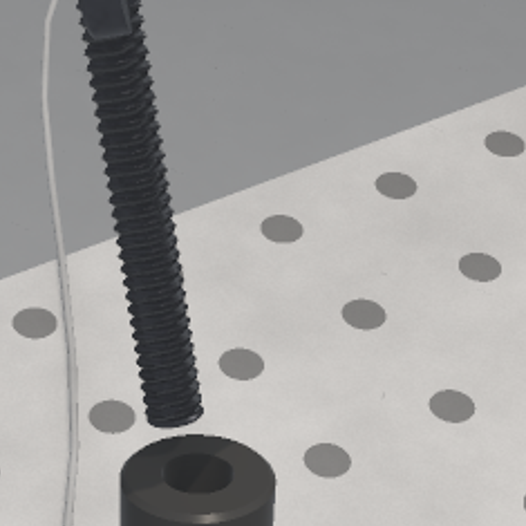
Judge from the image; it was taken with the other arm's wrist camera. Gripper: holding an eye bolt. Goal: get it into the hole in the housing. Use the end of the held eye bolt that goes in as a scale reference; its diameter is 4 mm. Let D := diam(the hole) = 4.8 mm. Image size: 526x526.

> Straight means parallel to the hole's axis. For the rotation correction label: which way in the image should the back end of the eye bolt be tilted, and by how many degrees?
Right, 9.7°

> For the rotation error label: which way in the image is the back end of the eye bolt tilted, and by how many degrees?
Left, 9.7°

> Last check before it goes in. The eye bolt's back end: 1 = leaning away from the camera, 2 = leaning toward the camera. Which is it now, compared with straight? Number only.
1

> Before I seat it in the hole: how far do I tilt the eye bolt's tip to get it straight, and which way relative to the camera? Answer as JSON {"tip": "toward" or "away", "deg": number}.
{"tip": "away", "deg": 9.9}

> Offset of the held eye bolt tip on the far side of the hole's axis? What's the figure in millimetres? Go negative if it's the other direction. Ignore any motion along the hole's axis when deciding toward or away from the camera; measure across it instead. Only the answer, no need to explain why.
4.4

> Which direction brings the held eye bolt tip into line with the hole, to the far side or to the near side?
Near side

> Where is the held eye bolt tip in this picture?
(175, 417)

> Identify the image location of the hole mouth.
(197, 473)

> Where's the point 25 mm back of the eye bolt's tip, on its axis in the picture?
(112, 25)

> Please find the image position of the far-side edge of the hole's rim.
(198, 453)

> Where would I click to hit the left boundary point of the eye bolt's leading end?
(146, 421)

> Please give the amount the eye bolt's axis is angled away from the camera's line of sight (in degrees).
68.9°

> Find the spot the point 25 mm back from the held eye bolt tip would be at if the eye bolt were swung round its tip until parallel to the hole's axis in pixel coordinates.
(182, 41)

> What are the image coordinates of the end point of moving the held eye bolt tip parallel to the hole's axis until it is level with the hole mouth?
(175, 437)

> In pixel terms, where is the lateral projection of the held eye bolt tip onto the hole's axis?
(198, 453)
